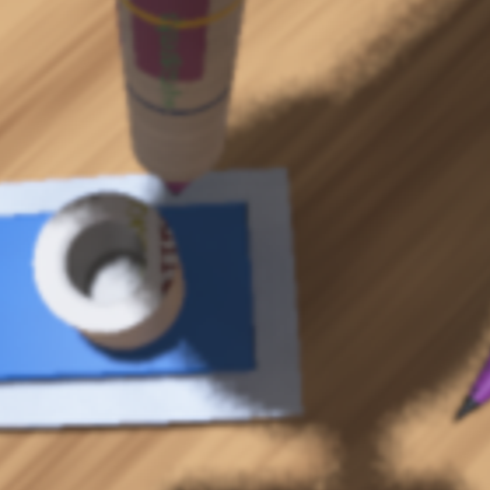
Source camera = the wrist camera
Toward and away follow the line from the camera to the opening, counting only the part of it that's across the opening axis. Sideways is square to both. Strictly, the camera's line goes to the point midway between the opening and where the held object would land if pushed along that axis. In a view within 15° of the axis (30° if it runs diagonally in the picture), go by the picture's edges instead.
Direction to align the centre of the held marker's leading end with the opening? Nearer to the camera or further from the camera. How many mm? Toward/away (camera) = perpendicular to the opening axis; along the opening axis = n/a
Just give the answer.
7.5 mm nearer
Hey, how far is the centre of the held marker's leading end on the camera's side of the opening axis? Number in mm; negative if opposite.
-7.5
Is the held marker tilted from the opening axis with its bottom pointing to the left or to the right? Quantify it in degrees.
4° left
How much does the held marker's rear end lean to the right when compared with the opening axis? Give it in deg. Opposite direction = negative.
4
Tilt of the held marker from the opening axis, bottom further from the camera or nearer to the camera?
nearer
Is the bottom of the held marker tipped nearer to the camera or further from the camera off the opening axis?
nearer
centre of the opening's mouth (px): [104, 259]
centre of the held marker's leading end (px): [176, 192]
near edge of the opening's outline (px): [118, 298]
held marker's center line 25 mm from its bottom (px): [177, 141]
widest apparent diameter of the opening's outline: 84 px
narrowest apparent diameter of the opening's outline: 80 px
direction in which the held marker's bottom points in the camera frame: [-0.02, 0.20, 0.98]
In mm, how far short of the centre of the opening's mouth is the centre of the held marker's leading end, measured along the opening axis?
Can't tell exactly when looking along the axis: about 0 to 16 mm. A look from the side would help.
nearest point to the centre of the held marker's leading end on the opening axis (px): [103, 258]
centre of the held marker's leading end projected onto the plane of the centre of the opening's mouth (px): [176, 194]
